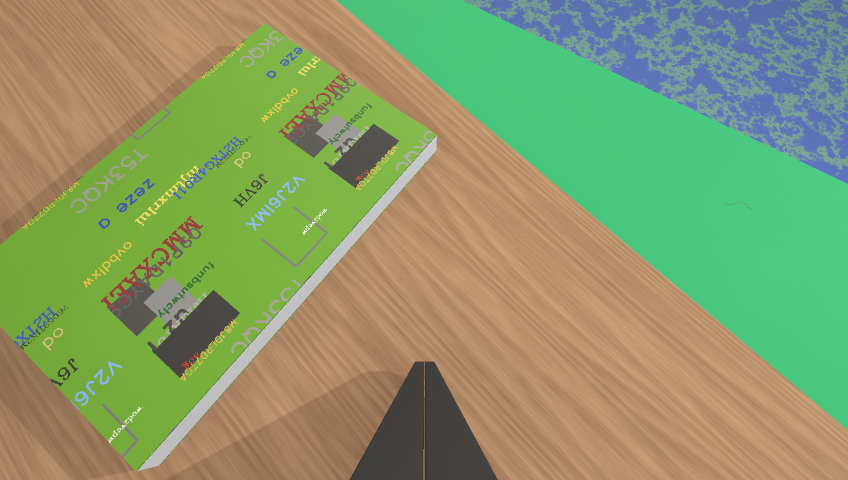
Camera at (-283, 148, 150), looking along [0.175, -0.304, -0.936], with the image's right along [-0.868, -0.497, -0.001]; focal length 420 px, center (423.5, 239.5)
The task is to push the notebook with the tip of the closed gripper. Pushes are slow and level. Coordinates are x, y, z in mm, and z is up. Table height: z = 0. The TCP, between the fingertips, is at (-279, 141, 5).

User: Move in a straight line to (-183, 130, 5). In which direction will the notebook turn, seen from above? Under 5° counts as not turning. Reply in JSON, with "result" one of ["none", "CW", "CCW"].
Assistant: {"result": "none"}

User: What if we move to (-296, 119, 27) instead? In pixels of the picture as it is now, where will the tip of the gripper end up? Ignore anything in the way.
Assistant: (512, 330)
